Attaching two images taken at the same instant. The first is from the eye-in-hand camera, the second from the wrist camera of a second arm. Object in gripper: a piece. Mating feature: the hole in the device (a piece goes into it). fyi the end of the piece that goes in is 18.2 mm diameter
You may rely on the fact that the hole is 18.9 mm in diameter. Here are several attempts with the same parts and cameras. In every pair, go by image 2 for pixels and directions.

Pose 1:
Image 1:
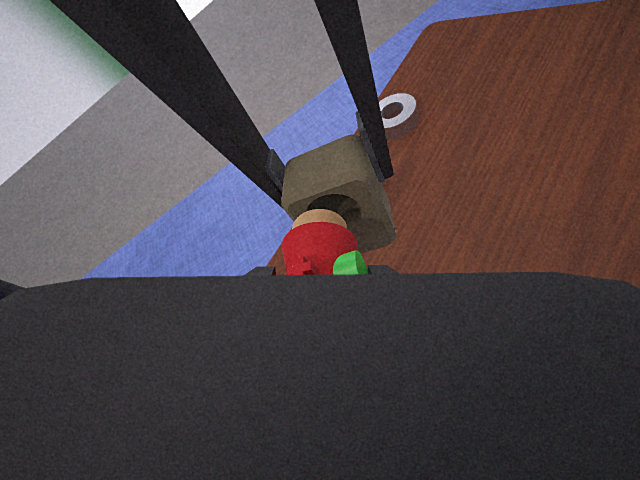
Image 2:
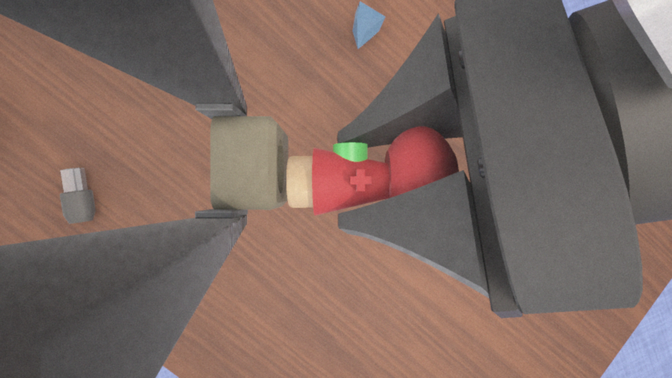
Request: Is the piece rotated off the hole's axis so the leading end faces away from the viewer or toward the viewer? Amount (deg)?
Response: Away, 1 degree
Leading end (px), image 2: (289, 181)
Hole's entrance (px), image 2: (280, 166)
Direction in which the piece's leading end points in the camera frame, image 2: [-1.00, 0.01, 0.01]

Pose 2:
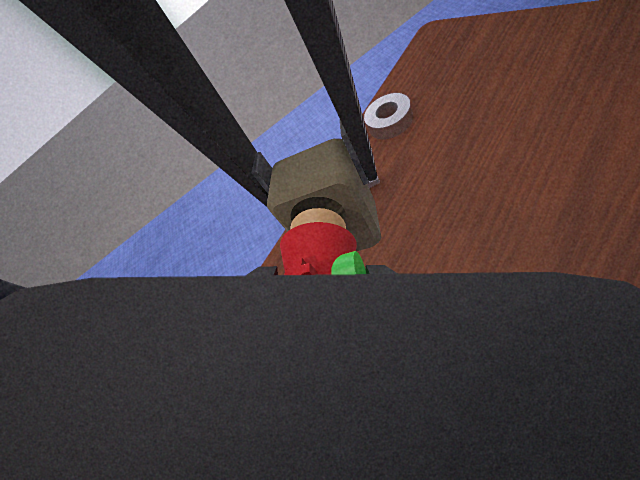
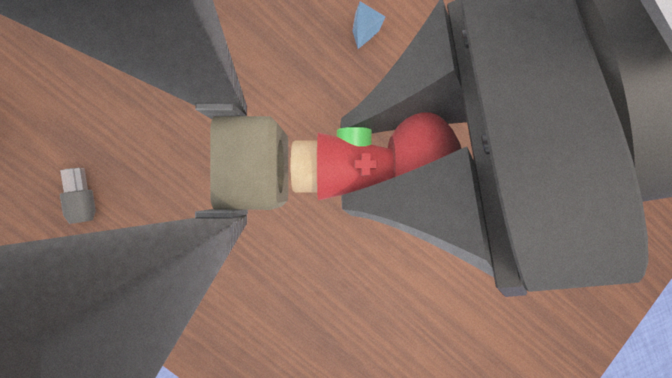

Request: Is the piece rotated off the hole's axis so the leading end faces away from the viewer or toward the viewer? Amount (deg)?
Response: 0 degrees
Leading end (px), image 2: (293, 166)
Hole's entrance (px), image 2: (280, 166)
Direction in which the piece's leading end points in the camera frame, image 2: [-1.00, 0.00, -0.01]

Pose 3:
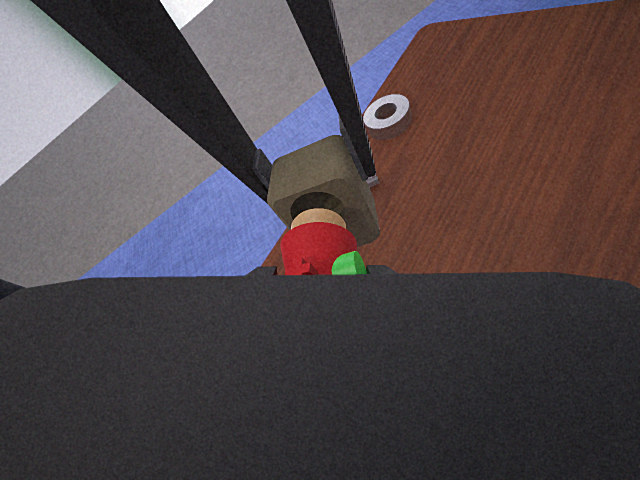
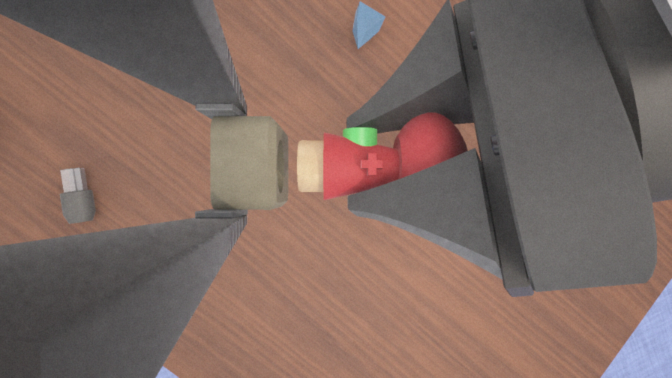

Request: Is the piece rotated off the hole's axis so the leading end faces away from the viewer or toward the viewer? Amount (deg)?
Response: 0 degrees
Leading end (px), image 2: (299, 166)
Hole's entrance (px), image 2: (280, 166)
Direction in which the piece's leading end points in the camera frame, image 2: [-1.00, 0.00, -0.01]
